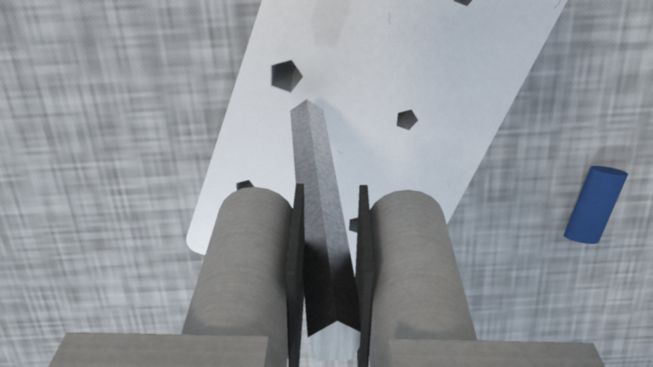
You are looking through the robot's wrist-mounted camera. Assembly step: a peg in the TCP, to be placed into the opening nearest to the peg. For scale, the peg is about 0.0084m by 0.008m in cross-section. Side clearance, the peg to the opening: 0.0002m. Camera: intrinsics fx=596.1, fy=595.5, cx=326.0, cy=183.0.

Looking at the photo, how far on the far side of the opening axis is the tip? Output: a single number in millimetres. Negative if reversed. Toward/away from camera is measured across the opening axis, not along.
6
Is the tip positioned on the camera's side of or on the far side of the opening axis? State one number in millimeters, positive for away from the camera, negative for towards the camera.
6
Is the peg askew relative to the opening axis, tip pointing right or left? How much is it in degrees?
left, 5°
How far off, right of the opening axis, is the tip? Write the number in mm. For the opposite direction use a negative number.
6
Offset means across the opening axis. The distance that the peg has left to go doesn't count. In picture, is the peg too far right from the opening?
Yes
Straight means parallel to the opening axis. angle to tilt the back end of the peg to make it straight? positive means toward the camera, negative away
+5°
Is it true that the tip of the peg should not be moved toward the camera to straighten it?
Yes
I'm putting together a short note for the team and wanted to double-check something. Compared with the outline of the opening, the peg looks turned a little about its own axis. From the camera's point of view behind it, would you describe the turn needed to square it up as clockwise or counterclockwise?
Clockwise
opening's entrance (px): x=285, y=76
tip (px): x=306, y=115
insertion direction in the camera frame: [-0.02, -0.45, 0.89]
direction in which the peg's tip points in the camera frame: [-0.08, -0.53, 0.84]
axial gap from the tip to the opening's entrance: 12 mm
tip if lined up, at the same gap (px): x=283, y=90
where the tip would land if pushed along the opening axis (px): x=307, y=99
